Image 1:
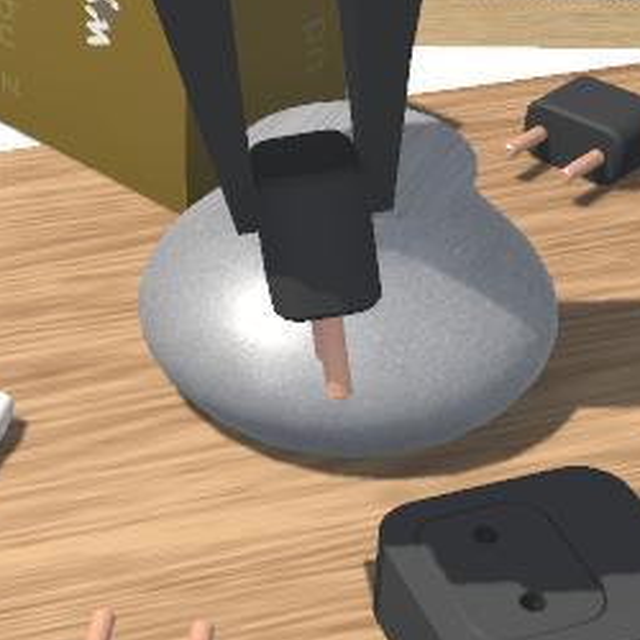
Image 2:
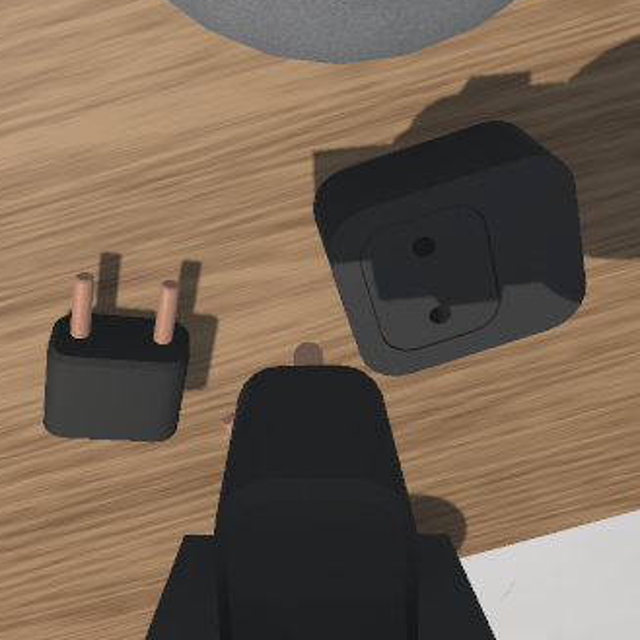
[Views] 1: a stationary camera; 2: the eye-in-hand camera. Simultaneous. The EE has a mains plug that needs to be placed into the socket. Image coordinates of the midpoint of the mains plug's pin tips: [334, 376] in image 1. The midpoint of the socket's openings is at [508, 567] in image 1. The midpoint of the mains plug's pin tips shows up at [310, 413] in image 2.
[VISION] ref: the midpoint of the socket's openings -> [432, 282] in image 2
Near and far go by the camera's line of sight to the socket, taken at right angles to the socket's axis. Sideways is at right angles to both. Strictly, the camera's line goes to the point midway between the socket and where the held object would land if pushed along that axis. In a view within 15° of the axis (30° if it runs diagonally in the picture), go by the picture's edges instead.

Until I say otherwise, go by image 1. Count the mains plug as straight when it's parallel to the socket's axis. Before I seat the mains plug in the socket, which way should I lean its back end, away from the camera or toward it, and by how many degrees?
Toward the camera, by 14 degrees.
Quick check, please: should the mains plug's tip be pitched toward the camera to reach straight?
No
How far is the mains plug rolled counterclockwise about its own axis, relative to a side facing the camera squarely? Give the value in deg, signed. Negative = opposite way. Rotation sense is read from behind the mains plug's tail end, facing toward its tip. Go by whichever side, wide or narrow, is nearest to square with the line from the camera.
+3
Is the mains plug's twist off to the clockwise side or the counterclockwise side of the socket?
clockwise
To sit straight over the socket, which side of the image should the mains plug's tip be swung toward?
Left
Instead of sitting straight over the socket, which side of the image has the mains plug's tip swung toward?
Right
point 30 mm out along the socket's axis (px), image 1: [527, 443]
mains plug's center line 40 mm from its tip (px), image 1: [303, 155]
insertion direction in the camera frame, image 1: [0.01, 0.81, 0.59]
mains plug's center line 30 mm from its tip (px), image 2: [315, 562]
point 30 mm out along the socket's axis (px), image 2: [490, 380]
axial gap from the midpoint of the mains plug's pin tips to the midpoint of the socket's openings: 40 mm
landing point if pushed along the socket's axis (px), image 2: [277, 265]
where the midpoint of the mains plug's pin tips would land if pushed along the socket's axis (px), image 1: [324, 545]
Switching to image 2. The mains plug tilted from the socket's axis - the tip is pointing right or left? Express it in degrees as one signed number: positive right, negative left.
+2
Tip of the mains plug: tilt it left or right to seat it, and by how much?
Left by 2°
